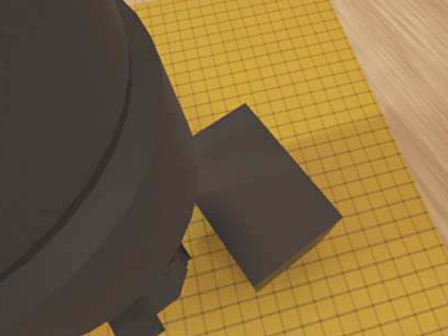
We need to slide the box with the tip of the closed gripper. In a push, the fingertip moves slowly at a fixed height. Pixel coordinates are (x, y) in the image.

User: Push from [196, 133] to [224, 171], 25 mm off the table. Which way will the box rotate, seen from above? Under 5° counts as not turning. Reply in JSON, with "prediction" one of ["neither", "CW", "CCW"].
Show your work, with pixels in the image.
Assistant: In the image, it goes mostly down.
The center of mass is at [251, 205]. Projected to the push's height, it's at [252, 209].
The push's line passes through the center of mass.
Pushing down, through the center of mass, slides it with almost no turn.
Answer: {"prediction": "neither"}
